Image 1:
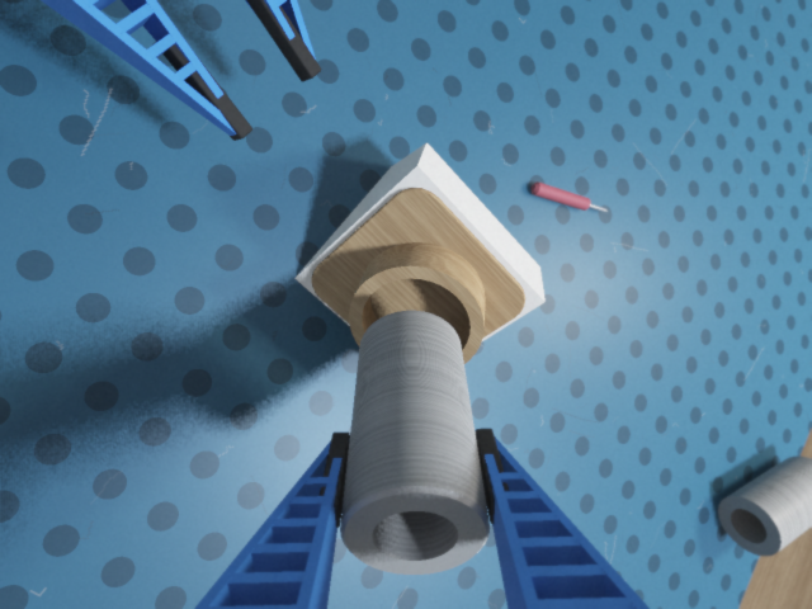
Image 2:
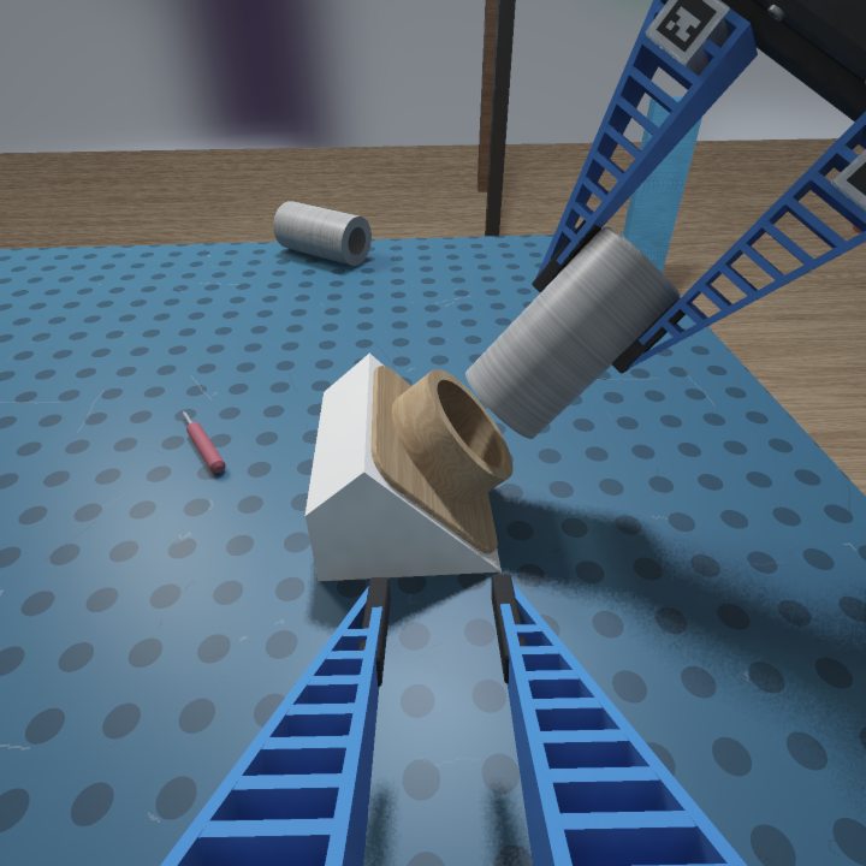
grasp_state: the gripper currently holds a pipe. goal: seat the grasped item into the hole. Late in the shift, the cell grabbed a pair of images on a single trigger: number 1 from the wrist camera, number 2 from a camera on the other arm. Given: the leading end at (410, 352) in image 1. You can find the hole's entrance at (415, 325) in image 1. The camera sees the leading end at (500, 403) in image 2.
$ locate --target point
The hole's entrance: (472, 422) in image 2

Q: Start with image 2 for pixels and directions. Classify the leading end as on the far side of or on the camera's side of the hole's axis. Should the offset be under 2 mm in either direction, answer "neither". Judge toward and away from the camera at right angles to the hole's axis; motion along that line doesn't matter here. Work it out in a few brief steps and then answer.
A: Image 2: leading end at (500, 403), hole at (472, 422)
Image 1: leading end at (410, 352), hole at (415, 325)
Let g be the gap along the axis, d the offset away from image 2's camera, and s the offset downward in image 2
s ≈ 0.5 mm
In image 2 it looks 14.1 mm out along the axis: 0.95 g + 0.32 d = 14.1
In image 1 it looks 10.4 mm out along the axis: 0.6 g + 0.75 d + 0.28 s = 10.4
Solving: g = 14.0 mm, d = 2.5 mm
Answer: Far side
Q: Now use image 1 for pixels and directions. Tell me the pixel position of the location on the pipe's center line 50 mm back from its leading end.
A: (413, 456)
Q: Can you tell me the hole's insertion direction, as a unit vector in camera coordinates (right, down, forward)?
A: [0.15, -0.55, 0.82]
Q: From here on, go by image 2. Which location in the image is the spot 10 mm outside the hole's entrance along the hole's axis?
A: (490, 409)
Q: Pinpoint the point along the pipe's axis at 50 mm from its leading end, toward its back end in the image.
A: (591, 314)
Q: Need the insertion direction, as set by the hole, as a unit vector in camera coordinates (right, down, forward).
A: [-0.75, 0.55, 0.38]
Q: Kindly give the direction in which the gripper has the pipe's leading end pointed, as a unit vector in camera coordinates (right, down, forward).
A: [-0.66, 0.67, 0.34]
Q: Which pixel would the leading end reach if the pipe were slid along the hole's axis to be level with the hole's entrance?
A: (474, 422)
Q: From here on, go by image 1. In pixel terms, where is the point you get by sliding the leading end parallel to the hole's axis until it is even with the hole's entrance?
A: (415, 330)
